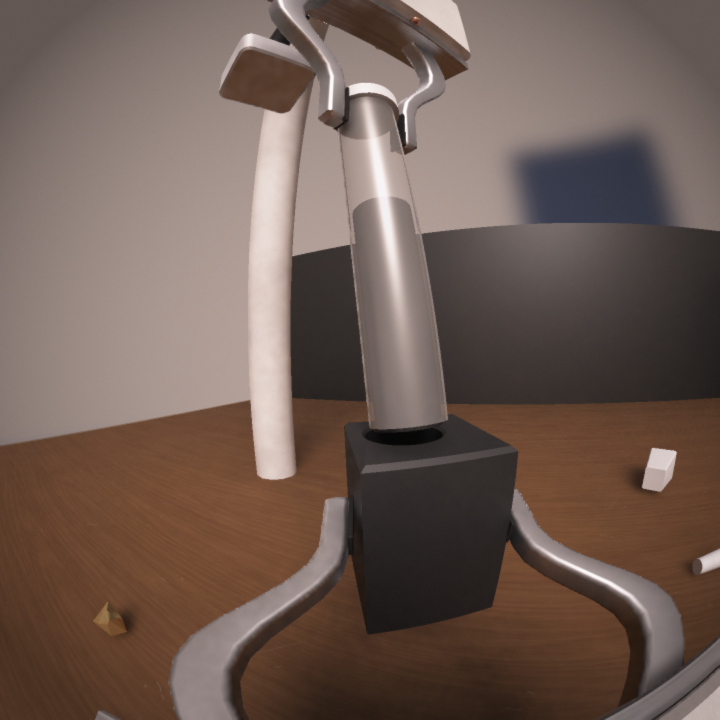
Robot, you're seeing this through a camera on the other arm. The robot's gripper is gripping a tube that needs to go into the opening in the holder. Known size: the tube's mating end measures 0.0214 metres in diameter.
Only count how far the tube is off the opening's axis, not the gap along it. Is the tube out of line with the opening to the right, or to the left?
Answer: right
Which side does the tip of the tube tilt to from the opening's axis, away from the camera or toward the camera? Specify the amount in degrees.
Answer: toward, 9 degrees
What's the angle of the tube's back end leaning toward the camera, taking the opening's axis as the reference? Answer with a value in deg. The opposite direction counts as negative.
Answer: -9
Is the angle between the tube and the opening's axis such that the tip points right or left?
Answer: right
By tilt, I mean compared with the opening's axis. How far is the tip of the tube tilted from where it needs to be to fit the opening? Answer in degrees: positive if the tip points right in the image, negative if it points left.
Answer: +5°
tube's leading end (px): (409, 426)
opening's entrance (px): (403, 432)
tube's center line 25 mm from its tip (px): (398, 335)
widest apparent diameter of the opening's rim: 78 px
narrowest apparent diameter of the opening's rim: 22 px
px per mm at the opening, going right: 3.5
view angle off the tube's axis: 84 degrees
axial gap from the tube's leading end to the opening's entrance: 2.6 mm
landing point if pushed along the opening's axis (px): (409, 435)
